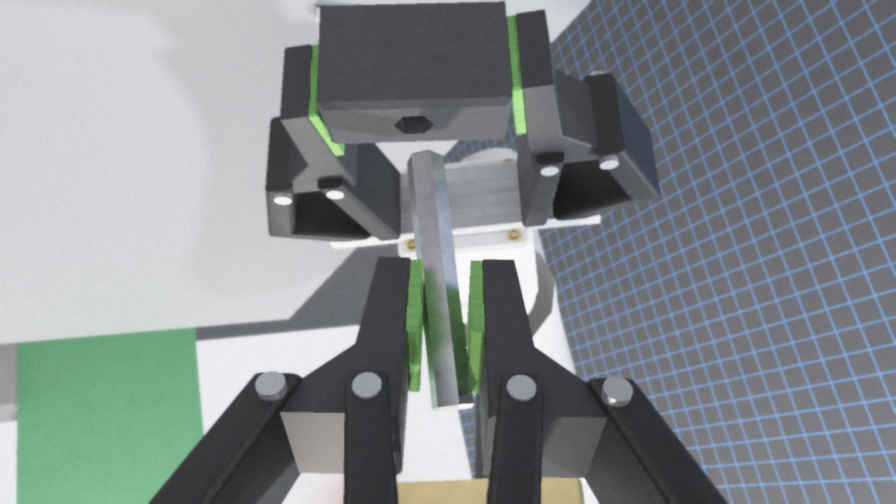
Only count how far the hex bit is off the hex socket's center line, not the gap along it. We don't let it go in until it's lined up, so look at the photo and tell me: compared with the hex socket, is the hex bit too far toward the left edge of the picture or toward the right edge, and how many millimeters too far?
Toward the right edge, 2 mm
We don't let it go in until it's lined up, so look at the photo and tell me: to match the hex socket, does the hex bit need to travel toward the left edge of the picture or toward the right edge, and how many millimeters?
Toward the left edge, 2 mm
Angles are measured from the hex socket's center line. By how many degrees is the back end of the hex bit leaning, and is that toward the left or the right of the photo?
4°, toward the right.
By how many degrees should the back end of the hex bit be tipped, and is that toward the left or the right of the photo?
4°, toward the left.
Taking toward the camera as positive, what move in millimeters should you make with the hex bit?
3 mm
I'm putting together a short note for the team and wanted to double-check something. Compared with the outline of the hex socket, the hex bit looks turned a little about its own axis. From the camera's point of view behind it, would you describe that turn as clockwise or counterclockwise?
Counterclockwise
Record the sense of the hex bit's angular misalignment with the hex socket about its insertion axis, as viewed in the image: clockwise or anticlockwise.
anticlockwise
